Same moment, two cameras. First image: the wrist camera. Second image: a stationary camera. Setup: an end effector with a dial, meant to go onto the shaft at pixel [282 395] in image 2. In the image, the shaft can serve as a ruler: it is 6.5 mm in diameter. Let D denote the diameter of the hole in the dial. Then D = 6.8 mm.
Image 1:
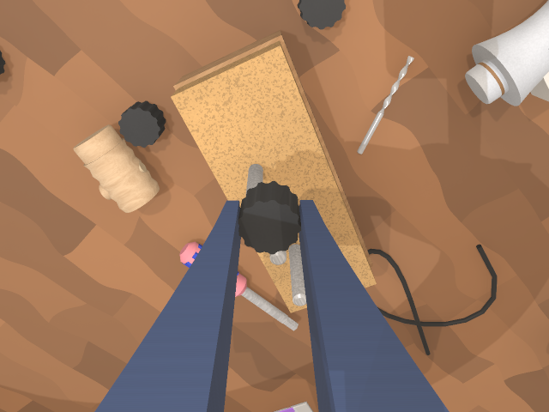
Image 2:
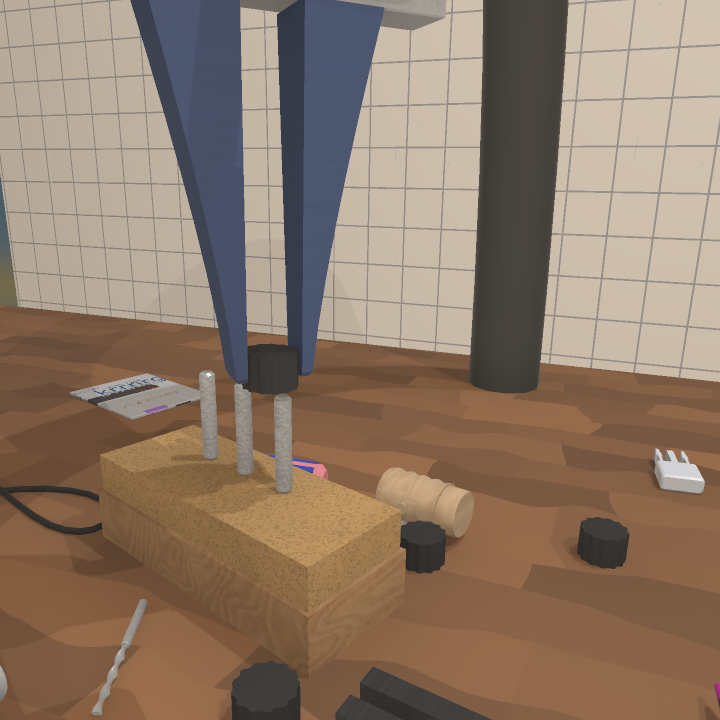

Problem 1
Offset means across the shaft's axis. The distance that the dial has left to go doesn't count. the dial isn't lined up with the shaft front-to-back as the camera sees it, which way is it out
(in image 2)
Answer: forward, toward the camera
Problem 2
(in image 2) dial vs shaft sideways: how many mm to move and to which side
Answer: 4.4 mm, right
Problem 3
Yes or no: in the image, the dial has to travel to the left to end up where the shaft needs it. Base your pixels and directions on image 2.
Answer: No
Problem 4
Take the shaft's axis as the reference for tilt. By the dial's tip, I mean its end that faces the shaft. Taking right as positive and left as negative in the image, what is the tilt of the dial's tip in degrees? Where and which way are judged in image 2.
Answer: -2°
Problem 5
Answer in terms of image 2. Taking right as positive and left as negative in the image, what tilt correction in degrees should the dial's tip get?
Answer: 2°
